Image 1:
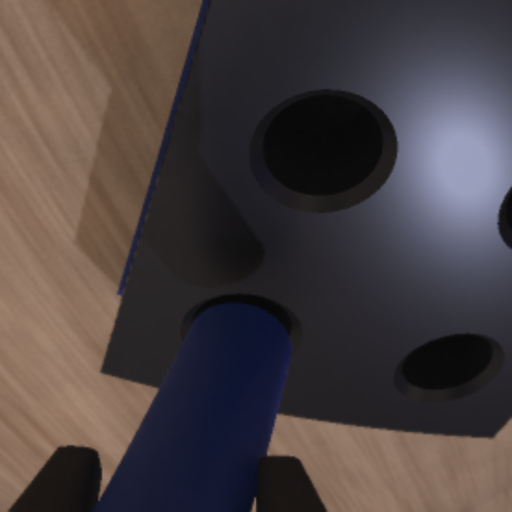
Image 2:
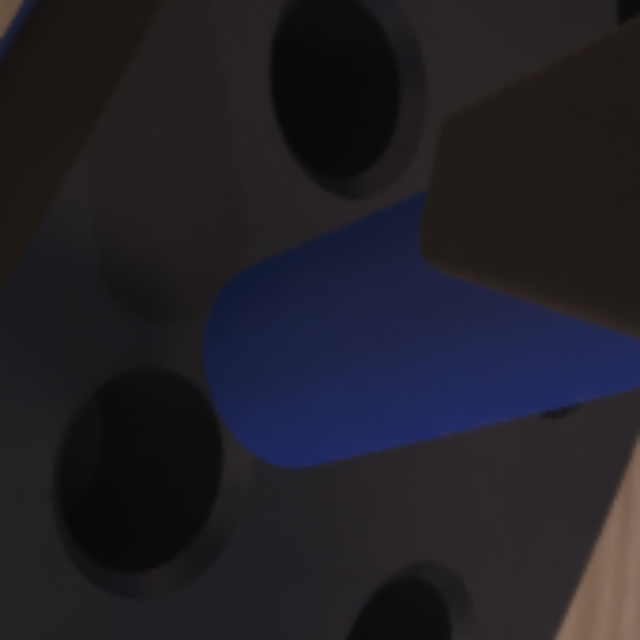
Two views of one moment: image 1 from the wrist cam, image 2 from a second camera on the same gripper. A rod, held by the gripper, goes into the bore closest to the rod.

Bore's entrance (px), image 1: [241, 334]
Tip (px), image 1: [239, 346]
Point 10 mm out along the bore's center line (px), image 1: [237, 377]
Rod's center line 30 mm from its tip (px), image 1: [189, 477]
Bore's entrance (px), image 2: [158, 474]
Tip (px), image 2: [287, 364]
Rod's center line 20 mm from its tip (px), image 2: [467, 304]
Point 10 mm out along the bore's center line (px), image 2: [235, 492]
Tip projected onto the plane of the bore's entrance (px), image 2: [192, 353]
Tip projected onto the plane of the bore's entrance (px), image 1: [243, 294]
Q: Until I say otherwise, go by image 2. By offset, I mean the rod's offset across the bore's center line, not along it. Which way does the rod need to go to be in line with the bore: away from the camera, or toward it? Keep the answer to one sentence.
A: It needs to go toward the camera.
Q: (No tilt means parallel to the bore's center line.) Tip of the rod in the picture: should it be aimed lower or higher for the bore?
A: higher
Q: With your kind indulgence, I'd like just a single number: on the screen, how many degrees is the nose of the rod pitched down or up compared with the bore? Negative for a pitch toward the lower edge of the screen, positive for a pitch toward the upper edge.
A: -15°
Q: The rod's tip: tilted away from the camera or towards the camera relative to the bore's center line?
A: Away
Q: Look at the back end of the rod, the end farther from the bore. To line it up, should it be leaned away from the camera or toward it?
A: Away
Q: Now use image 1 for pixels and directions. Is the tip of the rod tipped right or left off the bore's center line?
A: Right
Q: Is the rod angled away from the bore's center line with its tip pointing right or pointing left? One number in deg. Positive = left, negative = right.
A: -8
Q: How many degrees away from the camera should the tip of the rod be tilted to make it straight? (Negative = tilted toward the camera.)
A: -14°
